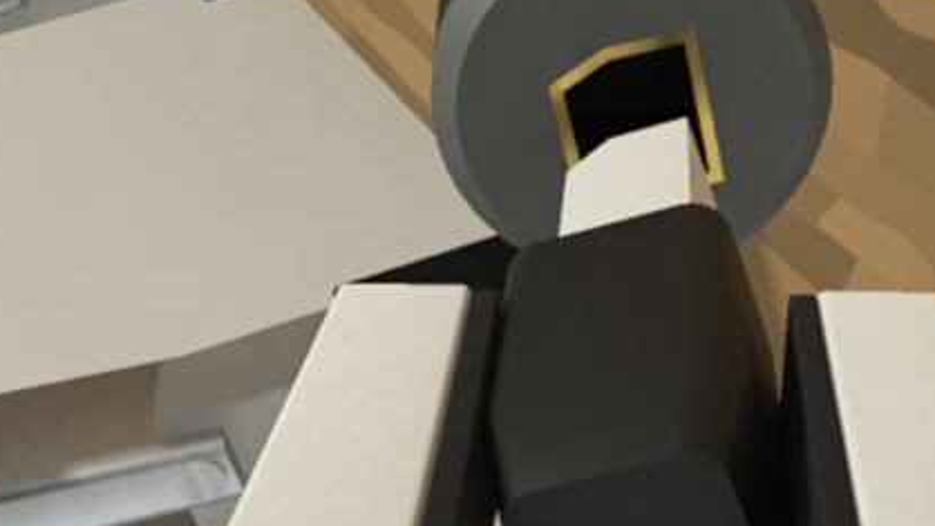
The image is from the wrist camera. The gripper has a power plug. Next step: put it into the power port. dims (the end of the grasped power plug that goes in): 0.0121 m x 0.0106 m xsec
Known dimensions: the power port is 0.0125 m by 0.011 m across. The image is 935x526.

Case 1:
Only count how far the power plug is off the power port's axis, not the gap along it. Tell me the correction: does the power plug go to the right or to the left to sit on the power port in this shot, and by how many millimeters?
To the right, 0.8 millimeters

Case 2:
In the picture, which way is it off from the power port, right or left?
left

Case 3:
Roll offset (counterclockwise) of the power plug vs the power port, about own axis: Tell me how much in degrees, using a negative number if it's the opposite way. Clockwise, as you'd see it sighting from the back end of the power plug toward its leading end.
7

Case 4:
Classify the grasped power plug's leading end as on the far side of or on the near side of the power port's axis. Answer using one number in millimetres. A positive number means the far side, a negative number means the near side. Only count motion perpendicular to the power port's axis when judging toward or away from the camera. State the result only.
2.7

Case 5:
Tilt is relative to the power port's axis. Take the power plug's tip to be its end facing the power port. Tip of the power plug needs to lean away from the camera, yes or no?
Yes

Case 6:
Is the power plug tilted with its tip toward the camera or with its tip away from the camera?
It's tilted 2° with its tip toward the camera.
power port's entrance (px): (635, 123)
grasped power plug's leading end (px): (645, 197)
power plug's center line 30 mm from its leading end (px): (641, 441)
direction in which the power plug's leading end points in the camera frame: [0.01, -0.50, 0.87]
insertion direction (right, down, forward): [-0.11, -0.43, 0.90]
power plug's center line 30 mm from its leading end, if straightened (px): (701, 411)
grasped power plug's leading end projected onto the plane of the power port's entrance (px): (634, 153)
